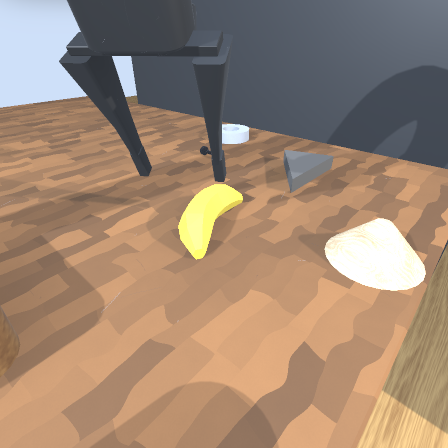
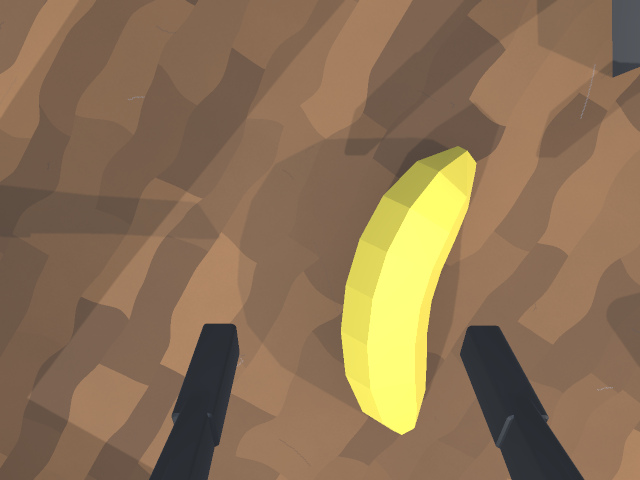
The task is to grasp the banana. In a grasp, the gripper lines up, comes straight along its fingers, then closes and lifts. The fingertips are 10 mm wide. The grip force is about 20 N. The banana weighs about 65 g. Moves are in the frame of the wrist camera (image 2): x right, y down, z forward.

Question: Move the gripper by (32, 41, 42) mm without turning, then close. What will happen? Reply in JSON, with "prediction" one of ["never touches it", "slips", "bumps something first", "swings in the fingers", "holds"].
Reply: {"prediction": "slips"}

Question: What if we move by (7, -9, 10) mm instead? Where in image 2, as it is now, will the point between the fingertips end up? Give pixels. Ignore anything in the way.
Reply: (371, 302)

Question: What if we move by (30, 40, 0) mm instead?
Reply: (454, 477)
